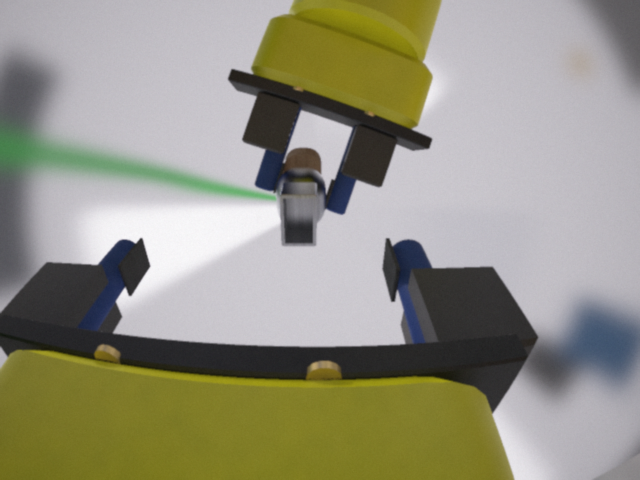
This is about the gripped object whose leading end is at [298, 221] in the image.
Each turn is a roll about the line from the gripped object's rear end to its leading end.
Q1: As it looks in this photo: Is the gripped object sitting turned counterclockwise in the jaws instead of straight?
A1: Yes

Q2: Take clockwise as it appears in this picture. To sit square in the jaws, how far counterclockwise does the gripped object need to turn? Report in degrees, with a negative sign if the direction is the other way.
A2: -19

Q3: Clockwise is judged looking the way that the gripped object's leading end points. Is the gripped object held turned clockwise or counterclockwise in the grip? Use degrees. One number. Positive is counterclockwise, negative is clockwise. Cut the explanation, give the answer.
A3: -19

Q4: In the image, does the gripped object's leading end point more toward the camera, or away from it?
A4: Toward

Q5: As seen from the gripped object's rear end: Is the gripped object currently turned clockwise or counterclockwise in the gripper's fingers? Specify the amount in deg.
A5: Clockwise, 19°
